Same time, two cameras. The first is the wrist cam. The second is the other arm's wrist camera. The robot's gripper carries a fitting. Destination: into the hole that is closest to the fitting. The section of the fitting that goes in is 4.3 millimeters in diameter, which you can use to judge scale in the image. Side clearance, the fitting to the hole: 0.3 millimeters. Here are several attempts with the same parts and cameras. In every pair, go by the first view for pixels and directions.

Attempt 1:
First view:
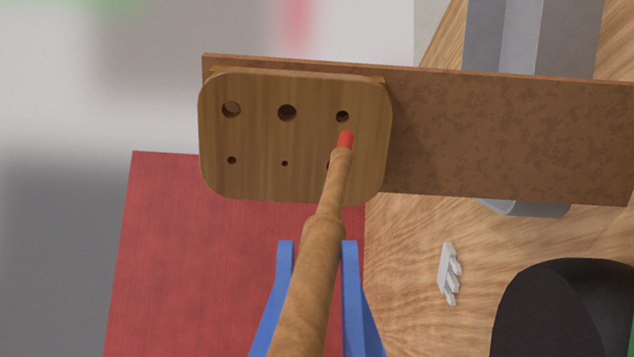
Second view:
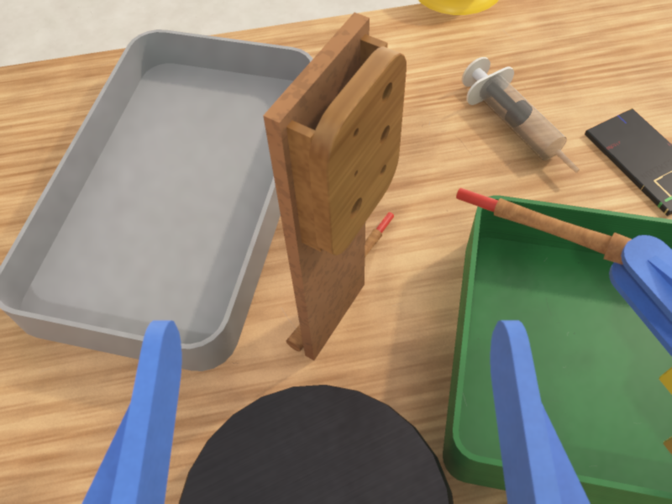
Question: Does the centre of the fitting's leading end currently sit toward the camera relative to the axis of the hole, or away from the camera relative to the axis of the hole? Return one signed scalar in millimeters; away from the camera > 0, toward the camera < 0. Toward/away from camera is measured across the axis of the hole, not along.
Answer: -4
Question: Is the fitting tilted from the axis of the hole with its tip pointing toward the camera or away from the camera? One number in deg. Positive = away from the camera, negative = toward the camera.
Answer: 1
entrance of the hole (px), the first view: (342, 117)
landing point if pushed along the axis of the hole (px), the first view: (342, 105)

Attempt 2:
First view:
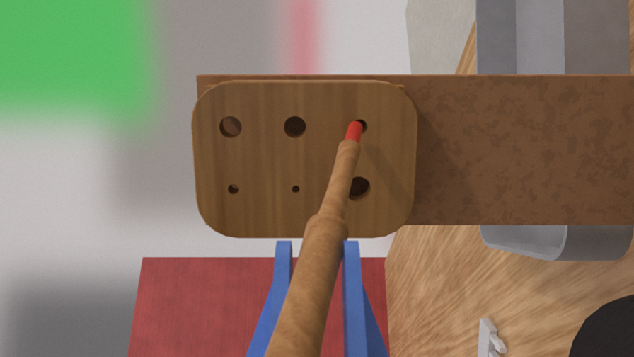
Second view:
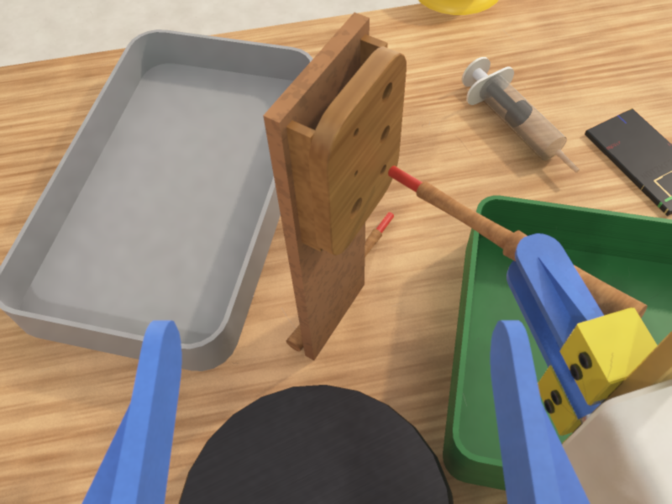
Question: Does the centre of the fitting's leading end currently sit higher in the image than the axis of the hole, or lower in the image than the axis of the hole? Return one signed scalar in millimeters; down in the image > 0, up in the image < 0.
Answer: 0
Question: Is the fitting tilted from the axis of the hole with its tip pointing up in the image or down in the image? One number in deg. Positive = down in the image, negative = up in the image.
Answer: -15
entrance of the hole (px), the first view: (359, 127)
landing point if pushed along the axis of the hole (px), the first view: (354, 125)

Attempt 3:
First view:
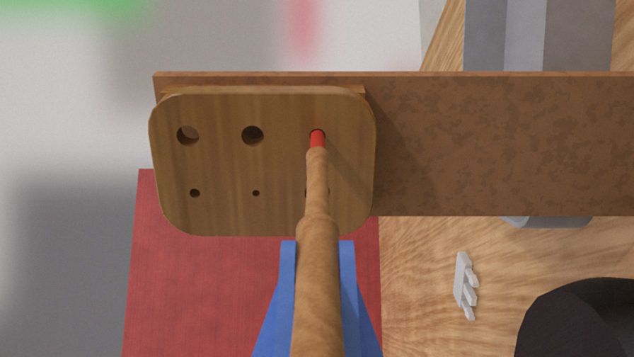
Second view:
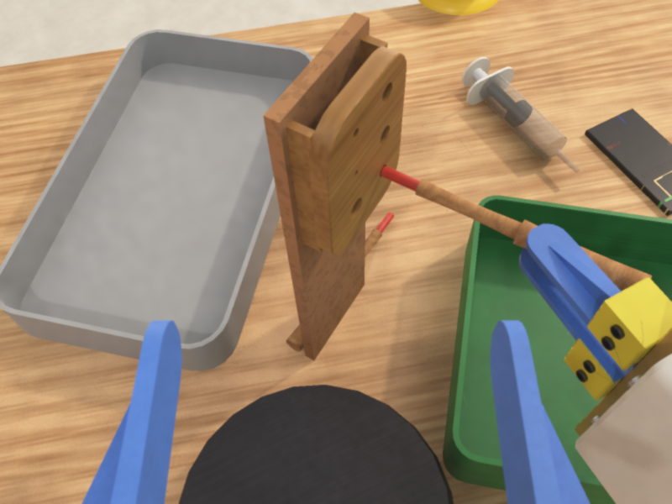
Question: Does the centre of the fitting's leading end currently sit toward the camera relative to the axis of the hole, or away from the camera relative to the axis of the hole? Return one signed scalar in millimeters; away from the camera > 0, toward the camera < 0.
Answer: 0
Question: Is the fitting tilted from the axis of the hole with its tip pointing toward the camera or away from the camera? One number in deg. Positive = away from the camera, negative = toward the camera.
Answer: 0
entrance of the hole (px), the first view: (317, 136)
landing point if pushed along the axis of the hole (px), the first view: (317, 136)

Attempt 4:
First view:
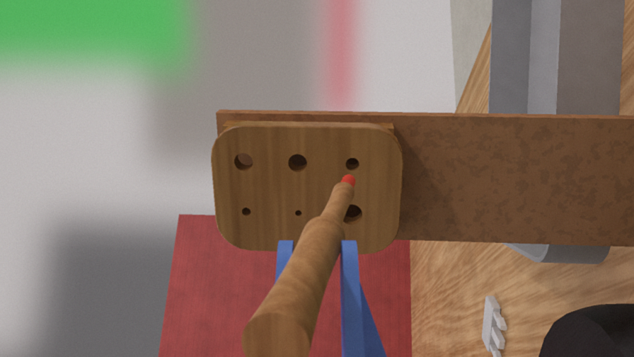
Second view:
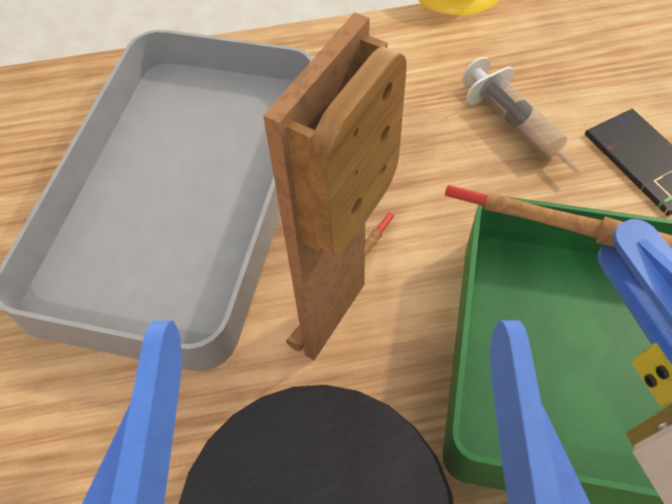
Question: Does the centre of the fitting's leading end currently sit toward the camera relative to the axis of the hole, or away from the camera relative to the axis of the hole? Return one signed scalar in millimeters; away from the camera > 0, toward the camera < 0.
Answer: -3
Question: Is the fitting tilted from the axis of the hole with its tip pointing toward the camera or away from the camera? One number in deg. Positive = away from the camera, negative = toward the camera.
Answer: 8
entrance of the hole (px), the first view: (352, 164)
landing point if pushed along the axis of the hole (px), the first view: (349, 156)
